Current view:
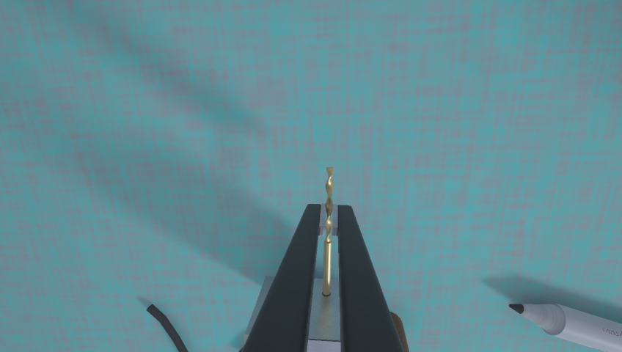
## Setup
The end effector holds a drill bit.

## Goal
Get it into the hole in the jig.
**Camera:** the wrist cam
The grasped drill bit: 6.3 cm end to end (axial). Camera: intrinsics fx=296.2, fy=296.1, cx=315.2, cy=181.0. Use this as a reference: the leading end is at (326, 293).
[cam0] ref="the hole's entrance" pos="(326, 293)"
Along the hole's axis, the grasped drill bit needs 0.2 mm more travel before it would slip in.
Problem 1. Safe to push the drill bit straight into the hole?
Yes. It's lined up and straight, so guide it straight in.
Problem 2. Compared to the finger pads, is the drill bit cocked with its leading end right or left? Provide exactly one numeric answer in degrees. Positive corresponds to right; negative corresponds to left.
0.4
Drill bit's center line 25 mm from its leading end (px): (327, 247)
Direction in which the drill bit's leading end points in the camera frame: [-0.01, 0.96, 0.29]
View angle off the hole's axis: 52.4°
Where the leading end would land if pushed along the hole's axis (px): (326, 293)
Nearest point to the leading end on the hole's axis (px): (326, 293)
